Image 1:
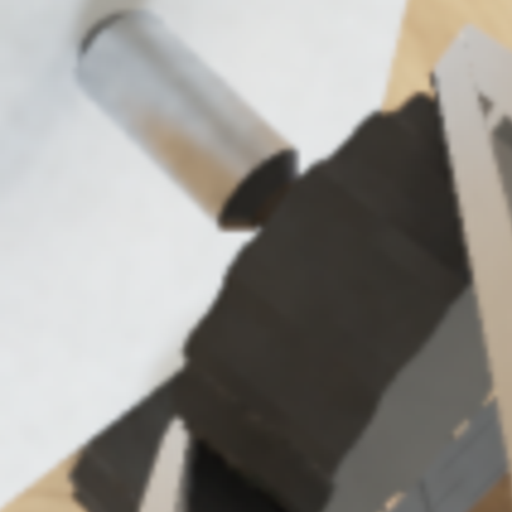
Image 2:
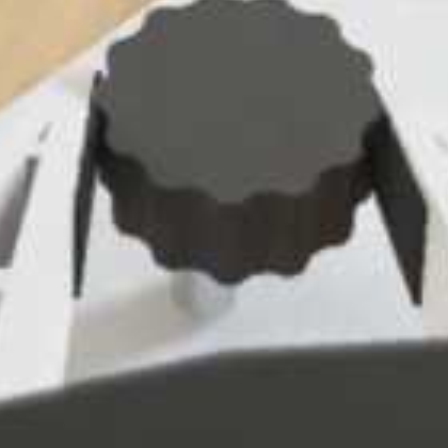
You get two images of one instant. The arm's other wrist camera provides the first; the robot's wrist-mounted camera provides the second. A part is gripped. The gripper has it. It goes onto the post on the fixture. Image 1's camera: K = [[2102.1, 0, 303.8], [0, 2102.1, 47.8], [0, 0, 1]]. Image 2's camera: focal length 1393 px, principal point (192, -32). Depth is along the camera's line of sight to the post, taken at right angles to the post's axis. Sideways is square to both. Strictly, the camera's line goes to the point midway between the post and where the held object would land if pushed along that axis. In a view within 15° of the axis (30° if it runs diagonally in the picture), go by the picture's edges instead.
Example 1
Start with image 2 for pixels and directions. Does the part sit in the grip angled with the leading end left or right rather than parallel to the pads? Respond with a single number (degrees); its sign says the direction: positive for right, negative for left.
3

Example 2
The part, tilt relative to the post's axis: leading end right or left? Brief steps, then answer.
Leading end at (235, 172)
10 mm back along its center line: (236, 112)
If it were straight, that would be at (245, 116)
The difference has a component of 9.4 px left
At about 9.25 px/mm, that's 9.4 / 9.25 = 1.0 mm
Its rear end leans asin(1.0 / 10) = 6° that way, so its leading end points right
Final answer: right

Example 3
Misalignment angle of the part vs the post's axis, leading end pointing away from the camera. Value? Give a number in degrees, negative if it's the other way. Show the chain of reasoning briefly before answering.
If it were straight, the part would be seen about 37° from end-on
It's seen about 40° from end-on
Its rear end leans 40 - 37 = 3° farther from the camera, so its leading end points closer to the camera
Final answer: -3

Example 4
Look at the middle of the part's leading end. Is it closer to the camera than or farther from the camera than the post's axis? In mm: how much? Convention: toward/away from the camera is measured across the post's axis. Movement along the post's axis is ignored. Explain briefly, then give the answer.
Image 2: leading end at (235, 172), post at (218, 203)
Image 1: leading end at (310, 262), post at (275, 206)
Let g be the gap along the axis, d the offset away from image 2's camera, and s the offset to the right in image 2
s ≈ 1.4 mm
In image 2 it looks 3.8 mm out along the axis: 0.59 g + 0.81 d - 0.01 s = 3.8
In image 1 it looks 4.8 mm out along the axis: 0.94 g + 0.33 d + 0.05 s = 4.8
Solving: g = 4.5 mm, d = 1.4 mm
Final answer: farther, 1.4 mm
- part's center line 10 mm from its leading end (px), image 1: (414, 344)
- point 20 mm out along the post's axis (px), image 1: (465, 393)
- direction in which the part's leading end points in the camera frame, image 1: [-0.75, -0.56, 0.34]
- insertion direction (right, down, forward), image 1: [-0.68, -0.63, 0.37]
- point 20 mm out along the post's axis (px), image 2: (236, 90)
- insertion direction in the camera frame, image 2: [-0.08, 0.71, 0.70]
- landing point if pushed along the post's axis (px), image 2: (231, 195)
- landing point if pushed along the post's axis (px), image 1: (269, 222)

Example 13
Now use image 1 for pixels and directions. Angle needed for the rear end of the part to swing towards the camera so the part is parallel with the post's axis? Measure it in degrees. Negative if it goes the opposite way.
1

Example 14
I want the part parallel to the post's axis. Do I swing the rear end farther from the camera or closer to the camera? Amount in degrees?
closer, 1 degree
